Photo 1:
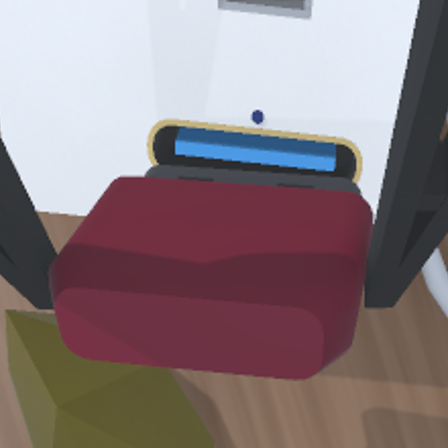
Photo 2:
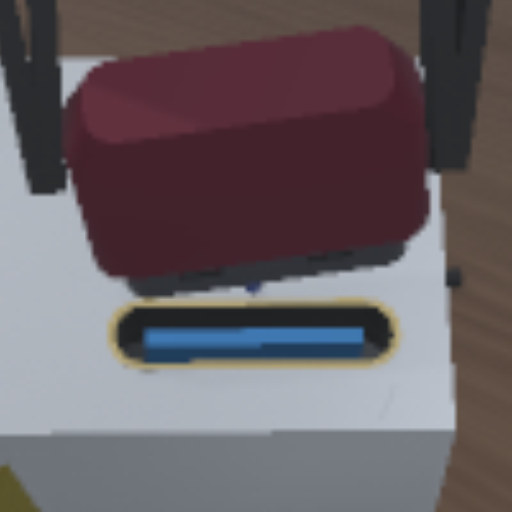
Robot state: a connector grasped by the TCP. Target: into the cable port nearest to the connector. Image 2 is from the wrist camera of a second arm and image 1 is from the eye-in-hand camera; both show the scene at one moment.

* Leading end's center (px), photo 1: (251, 194)
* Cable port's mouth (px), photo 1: (254, 158)
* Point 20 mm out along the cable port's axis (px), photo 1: (245, 209)
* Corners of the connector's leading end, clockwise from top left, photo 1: (142, 162), (363, 178), (359, 225), (147, 209)
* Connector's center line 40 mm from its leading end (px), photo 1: (188, 333)
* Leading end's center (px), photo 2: (265, 256)
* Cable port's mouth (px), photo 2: (254, 333)
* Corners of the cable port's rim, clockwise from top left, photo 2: (116, 307), (390, 304), (393, 360), (116, 363)
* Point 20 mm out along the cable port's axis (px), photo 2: (261, 258)
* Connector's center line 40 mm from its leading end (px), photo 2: (237, 86)
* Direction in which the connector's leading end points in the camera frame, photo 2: [0.06, 0.40, 0.91]
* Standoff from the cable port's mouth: 17.8 mm
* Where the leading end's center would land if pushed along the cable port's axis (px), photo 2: (259, 323)
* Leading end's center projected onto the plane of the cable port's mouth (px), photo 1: (259, 149)

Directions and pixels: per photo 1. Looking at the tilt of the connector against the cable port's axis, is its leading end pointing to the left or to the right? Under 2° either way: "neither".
Right

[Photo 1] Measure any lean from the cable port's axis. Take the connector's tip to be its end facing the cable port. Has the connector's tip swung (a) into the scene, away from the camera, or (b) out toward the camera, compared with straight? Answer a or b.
b

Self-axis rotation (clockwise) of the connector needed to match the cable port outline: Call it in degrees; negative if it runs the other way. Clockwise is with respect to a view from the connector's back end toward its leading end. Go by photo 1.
5.0

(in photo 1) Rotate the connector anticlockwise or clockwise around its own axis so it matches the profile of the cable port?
Clockwise

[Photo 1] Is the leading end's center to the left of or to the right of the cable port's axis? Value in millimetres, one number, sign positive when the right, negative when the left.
0.5

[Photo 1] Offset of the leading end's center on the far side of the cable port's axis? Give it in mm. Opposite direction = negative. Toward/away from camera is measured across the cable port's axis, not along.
-1.6

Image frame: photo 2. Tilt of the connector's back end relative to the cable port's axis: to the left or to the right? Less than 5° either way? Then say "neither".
Left

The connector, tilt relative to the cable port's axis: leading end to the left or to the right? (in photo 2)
Right
